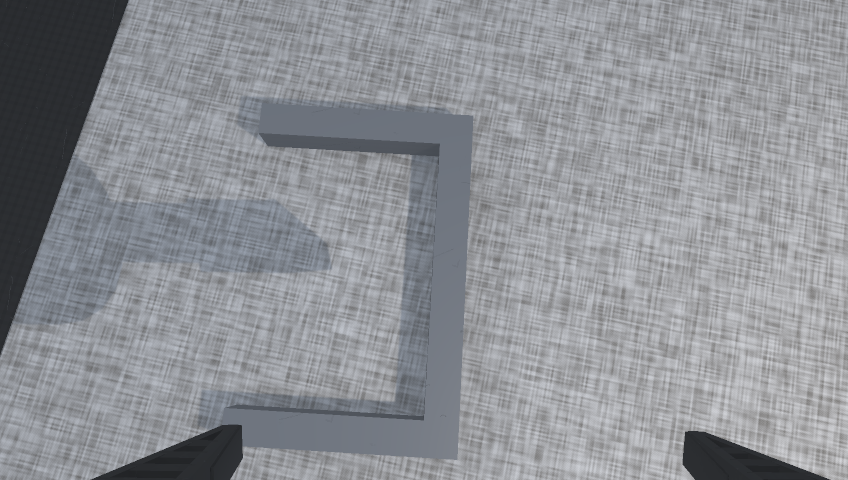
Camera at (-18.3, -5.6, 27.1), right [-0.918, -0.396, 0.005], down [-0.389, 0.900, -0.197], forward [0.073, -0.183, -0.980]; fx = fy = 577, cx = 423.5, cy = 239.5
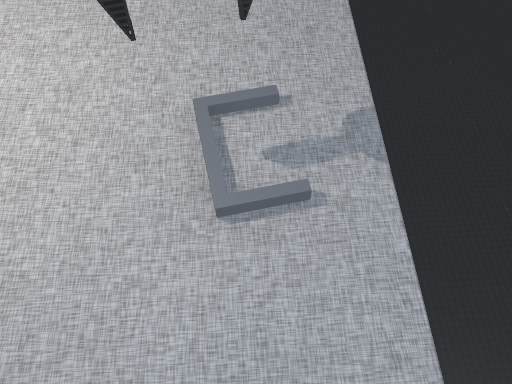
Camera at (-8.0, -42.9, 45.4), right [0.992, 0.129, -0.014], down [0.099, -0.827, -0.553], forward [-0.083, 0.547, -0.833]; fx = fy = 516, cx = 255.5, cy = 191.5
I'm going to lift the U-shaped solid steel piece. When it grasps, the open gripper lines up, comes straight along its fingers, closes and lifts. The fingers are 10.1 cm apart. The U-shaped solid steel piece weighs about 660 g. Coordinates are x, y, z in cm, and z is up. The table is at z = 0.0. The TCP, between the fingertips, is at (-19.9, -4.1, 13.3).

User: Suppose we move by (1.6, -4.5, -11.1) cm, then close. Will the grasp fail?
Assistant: Yes

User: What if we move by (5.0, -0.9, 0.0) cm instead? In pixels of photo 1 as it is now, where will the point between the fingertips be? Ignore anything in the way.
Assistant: (283, 322)

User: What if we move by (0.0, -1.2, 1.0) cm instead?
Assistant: (486, 399)

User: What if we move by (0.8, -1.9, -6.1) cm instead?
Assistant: (449, 353)

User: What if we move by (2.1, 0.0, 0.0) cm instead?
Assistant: (378, 406)

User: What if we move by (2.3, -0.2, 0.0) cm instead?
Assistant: (377, 395)

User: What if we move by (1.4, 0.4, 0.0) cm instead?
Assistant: (400, 434)
